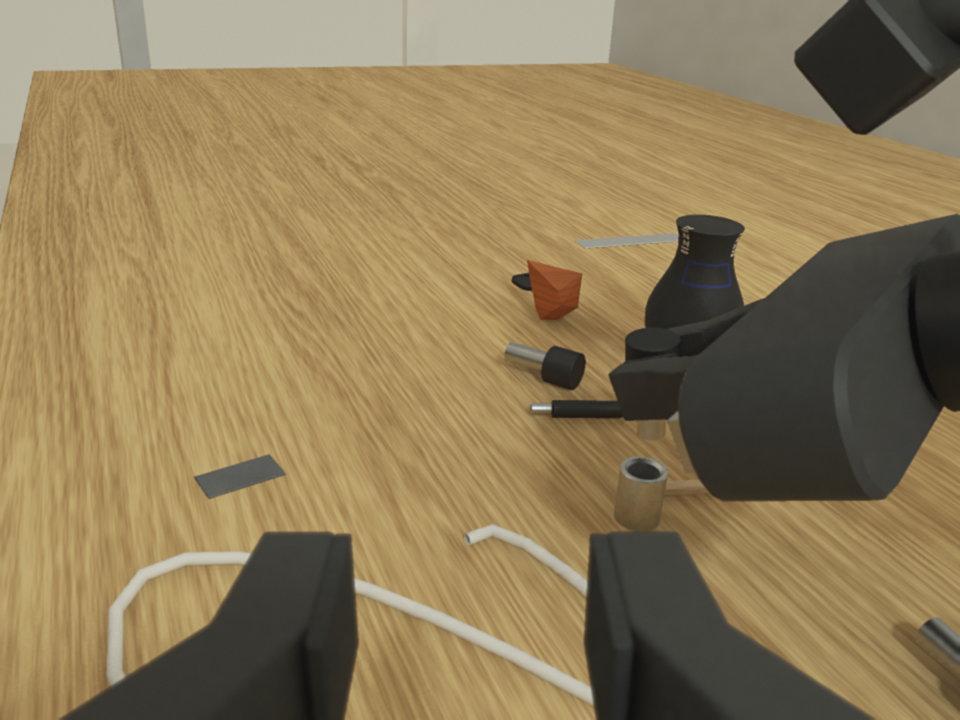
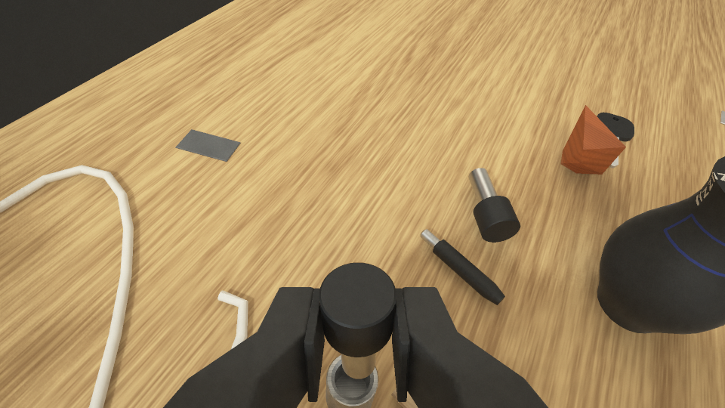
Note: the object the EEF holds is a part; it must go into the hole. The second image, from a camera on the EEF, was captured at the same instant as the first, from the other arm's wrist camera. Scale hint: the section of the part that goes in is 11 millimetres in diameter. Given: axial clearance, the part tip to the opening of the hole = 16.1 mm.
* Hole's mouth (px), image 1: (644, 468)
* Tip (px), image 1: (651, 432)
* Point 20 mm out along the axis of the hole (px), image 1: (651, 425)
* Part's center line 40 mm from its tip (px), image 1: (652, 339)
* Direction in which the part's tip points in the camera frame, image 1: [0.08, 0.89, 0.44]
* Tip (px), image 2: (358, 362)
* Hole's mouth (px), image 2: (352, 377)
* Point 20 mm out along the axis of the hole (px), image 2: (356, 357)
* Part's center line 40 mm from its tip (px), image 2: (357, 293)
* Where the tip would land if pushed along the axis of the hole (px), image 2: (355, 377)
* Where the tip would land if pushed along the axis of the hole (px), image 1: (645, 467)
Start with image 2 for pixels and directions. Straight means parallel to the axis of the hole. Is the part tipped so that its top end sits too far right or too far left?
left
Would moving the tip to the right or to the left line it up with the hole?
Left
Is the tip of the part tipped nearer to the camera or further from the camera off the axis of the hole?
Nearer
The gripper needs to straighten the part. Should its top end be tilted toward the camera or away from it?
toward
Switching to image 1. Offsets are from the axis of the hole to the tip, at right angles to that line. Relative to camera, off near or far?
Far
